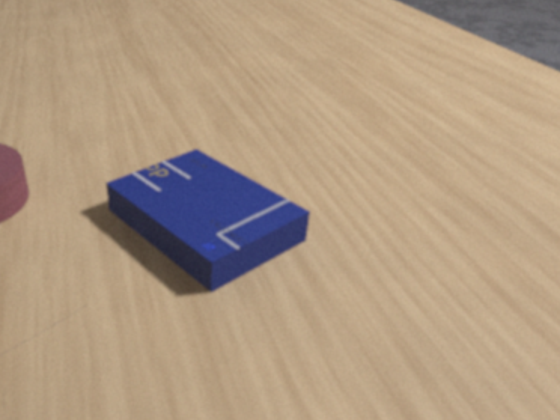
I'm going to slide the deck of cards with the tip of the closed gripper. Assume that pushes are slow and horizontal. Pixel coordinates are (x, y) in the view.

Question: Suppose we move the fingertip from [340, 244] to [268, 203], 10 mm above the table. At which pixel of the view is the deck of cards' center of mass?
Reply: [202, 210]

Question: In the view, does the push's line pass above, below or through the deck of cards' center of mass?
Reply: Above it

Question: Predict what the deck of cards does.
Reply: It slides, and turns counterclockwise by about 20° (seen from above).
